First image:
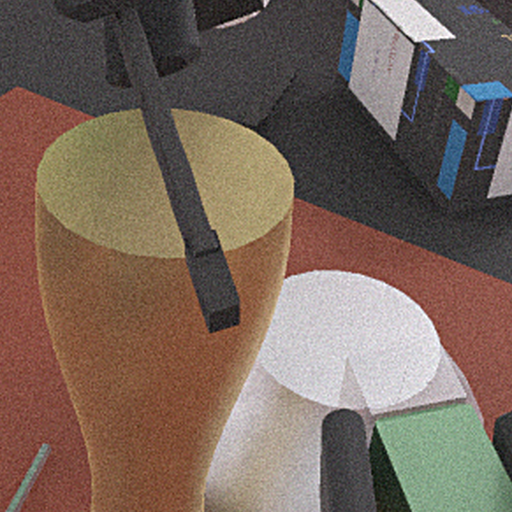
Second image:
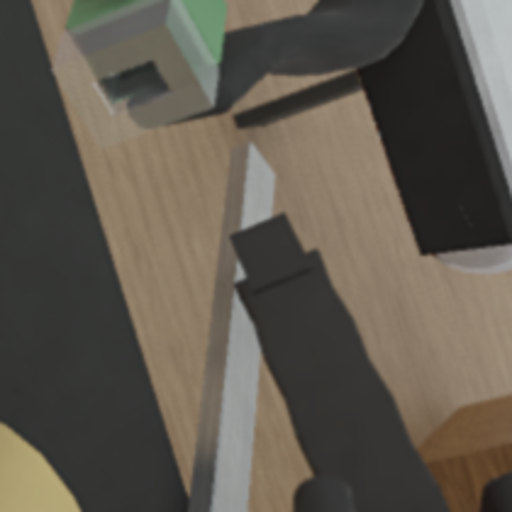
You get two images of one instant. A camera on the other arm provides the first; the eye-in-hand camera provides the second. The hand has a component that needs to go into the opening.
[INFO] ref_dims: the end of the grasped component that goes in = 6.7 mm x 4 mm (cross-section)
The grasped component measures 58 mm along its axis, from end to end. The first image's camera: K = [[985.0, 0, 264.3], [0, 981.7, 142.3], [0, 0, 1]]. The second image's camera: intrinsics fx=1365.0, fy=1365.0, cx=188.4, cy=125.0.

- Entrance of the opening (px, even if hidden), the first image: (384, 386)
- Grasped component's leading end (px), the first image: (224, 319)
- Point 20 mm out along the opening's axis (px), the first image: (332, 268)
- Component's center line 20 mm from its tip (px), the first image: (178, 180)
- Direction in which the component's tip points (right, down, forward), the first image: [0.32, 0.81, -0.49]
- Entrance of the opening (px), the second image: (132, 88)
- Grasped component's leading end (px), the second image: (261, 236)
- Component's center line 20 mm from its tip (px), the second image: (315, 354)
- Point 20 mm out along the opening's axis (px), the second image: (107, 198)
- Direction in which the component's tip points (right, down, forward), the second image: [-0.22, -0.51, 0.83]
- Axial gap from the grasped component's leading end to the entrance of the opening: 8.1 mm
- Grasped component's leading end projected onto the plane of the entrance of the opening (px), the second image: (264, 191)
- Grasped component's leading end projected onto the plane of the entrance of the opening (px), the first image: (241, 373)

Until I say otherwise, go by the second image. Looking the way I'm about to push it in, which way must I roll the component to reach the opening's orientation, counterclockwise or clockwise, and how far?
Counterclockwise, 7.7°.

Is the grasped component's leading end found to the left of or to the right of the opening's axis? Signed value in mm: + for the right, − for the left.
16.3

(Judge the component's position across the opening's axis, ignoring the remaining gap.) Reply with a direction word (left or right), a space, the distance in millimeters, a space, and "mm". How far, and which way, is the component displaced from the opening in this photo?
right 16.3 mm

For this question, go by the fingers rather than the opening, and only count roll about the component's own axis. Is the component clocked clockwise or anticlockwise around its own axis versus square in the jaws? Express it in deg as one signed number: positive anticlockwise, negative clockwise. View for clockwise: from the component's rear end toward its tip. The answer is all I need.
18.2

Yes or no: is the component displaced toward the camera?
No

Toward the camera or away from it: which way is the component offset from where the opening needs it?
Away

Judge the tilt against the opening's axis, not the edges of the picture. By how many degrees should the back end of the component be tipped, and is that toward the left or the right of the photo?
17.2°, toward the left.

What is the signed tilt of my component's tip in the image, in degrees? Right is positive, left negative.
-17.2°

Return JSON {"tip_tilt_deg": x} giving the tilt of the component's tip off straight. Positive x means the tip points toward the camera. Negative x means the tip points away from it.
{"tip_tilt_deg": -5.0}

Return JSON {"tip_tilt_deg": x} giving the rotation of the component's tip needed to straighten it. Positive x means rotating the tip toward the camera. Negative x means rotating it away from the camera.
{"tip_tilt_deg": 5.0}
